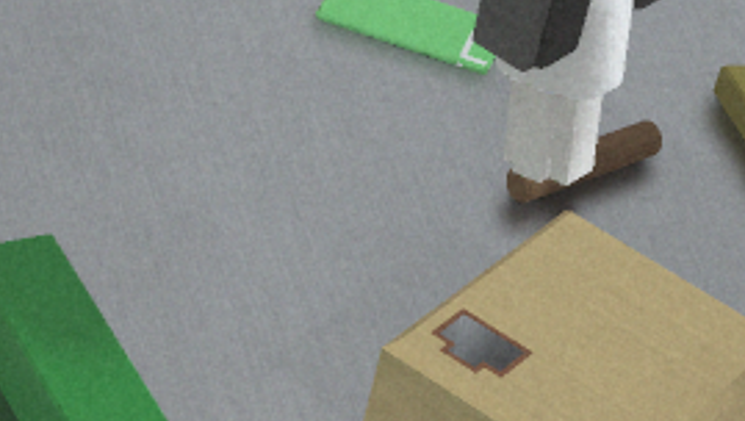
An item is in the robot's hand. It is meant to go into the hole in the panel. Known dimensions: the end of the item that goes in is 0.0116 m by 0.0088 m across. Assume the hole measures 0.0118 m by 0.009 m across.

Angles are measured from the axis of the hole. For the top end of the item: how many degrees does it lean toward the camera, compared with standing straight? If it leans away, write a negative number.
-8°
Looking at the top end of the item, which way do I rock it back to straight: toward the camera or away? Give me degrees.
Toward the camera, 8°
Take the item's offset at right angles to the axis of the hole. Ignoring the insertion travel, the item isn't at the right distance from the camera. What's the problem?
It's too far from the camera.
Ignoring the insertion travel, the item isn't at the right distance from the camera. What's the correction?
Bring it closer to the camera.
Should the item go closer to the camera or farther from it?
Closer
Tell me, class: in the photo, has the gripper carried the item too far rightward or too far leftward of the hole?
It has carried it too far rightward.
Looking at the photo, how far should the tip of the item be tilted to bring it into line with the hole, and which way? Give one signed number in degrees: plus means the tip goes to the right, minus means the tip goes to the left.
-9°
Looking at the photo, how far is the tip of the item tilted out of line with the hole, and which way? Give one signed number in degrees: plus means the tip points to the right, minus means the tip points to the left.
9°
